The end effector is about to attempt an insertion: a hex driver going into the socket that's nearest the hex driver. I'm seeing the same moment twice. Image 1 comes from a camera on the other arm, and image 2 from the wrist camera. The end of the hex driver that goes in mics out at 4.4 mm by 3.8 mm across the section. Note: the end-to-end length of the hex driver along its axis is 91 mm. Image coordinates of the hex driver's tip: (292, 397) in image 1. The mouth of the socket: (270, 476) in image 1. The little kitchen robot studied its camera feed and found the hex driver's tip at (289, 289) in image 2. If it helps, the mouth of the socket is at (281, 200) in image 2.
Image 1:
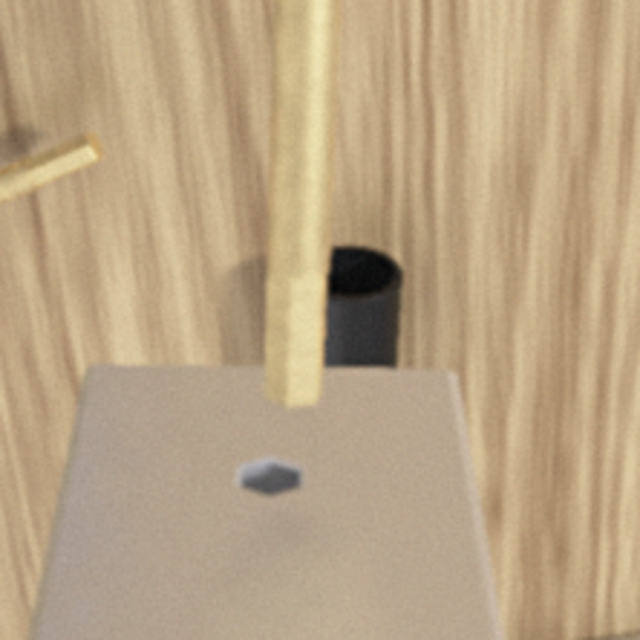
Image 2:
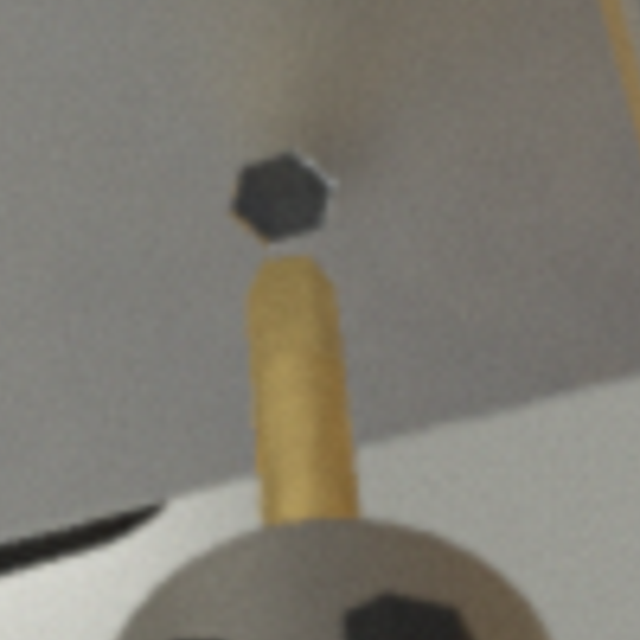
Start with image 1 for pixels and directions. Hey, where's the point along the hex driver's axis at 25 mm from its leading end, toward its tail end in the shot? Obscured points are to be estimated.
(305, 53)
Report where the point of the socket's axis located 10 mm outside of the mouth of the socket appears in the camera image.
(272, 356)
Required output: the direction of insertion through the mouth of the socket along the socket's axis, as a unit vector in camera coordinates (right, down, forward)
[0.01, 0.87, 0.48]
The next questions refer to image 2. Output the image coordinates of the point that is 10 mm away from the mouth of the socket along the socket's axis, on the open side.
(277, 295)
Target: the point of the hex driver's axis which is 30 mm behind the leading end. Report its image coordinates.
(320, 623)
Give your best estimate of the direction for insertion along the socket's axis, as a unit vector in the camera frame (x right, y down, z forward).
[0.05, -0.56, 0.83]
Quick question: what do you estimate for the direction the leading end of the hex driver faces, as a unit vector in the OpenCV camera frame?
[-0.01, -0.55, 0.83]
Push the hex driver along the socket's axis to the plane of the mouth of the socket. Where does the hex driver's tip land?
(292, 226)
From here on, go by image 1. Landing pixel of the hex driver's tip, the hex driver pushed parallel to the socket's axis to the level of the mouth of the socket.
(290, 476)
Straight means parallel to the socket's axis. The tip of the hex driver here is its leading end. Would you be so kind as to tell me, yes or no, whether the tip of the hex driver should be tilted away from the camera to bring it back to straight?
Yes
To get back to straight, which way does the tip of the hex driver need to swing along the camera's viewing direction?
Away from the camera
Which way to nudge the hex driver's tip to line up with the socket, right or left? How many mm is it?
left, 2 mm
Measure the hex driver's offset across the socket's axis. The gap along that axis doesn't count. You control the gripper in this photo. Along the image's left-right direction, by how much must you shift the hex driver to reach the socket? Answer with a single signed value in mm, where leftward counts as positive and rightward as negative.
+2 mm
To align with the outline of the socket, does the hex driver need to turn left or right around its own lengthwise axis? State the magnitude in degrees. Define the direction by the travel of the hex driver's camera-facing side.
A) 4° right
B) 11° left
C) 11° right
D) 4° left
C
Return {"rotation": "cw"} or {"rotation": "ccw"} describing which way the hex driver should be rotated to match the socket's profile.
{"rotation": "ccw"}
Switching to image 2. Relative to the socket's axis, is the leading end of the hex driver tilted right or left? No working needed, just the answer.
left
